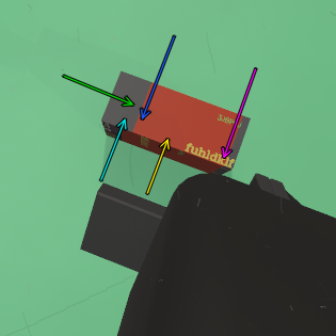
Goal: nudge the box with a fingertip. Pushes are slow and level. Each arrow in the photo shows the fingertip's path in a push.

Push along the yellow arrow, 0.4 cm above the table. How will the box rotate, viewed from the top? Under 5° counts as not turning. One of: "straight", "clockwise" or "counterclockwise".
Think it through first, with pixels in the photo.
The push goes from (147, 193) to (167, 139).
In the photo, it goes mostly up.
The center of mass is at (172, 127). Projected to the push's height, it's at (170, 132).
The push's line passes through the center of mass.
Pushing up, through the center of mass, slides it with almost no turn.
Answer: straight
